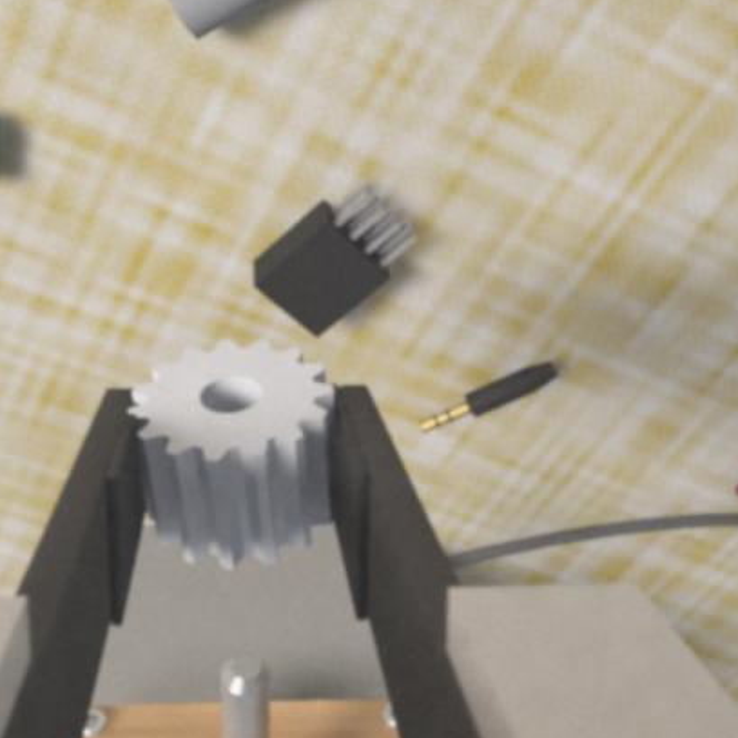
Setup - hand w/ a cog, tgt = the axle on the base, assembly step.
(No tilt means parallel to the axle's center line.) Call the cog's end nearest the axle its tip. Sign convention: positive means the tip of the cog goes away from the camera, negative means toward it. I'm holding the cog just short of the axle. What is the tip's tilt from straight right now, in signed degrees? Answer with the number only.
-3
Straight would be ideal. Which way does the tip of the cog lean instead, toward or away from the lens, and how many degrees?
Toward the lens, 3°
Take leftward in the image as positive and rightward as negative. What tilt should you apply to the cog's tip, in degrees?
5°
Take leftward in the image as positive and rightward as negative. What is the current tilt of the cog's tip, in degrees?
-5°
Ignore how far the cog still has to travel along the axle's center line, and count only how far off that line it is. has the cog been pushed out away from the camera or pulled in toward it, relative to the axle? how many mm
pulled in toward the camera, 1 mm
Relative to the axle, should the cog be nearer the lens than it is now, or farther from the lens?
Farther
